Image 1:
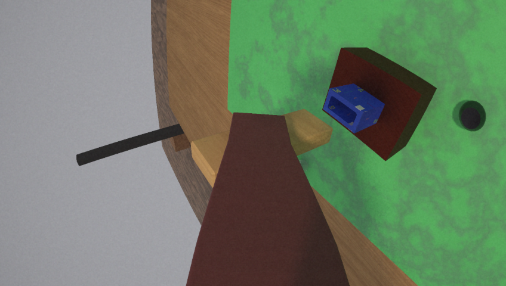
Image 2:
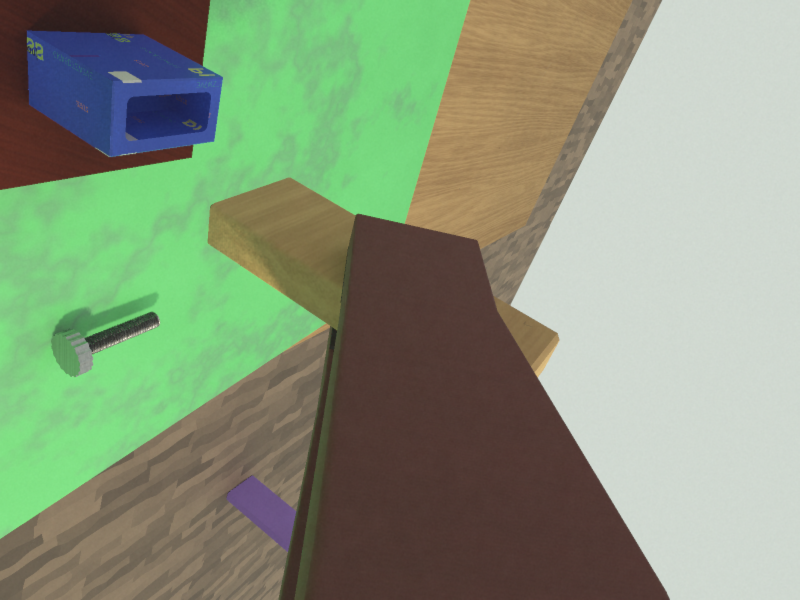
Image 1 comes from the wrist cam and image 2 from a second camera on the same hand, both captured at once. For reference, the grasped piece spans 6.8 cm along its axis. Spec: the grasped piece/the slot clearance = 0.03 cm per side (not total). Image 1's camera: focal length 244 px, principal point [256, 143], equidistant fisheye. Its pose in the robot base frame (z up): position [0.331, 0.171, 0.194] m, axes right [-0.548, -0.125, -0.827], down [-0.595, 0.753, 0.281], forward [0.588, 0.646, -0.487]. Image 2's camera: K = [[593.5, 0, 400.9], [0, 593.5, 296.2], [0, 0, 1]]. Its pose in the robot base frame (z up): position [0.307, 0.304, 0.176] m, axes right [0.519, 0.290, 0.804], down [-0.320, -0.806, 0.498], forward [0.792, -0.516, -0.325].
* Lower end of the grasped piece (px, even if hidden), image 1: [316, 124]
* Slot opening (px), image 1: [341, 110]
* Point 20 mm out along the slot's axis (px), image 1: [322, 116]
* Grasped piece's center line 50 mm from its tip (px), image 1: [239, 151]
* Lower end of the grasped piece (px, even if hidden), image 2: [248, 207]
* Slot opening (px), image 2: [170, 115]
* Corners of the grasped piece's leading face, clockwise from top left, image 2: [210, 205], [285, 179], [281, 209], [207, 238]
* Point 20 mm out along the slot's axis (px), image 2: [229, 150]
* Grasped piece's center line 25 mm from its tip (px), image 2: [339, 264]
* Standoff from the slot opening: 36.2 mm
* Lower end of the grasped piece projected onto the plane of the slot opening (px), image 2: [136, 137]
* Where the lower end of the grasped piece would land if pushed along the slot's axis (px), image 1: [353, 112]
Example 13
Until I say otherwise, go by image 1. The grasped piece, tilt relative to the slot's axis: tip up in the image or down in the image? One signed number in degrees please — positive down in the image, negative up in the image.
0
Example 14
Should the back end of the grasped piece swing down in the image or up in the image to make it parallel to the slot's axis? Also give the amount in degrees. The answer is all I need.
0°
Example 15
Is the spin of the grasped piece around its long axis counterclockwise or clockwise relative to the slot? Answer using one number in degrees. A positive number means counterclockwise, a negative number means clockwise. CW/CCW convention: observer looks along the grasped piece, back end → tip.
5
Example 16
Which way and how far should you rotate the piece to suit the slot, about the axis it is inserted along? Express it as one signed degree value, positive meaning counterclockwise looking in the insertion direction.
-5°
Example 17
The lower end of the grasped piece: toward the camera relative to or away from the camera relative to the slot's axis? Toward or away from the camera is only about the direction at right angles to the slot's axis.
Toward
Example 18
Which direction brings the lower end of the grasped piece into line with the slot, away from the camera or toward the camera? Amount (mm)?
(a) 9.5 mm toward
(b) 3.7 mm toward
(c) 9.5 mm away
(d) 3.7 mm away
c
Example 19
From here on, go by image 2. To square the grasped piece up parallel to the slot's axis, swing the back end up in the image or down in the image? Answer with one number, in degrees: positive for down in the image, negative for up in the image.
0
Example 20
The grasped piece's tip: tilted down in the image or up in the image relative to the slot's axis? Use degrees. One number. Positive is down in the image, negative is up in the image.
0
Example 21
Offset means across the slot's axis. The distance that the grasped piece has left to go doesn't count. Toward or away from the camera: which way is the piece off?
Toward the camera
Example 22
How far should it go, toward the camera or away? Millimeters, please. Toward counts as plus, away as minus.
-5.3 mm
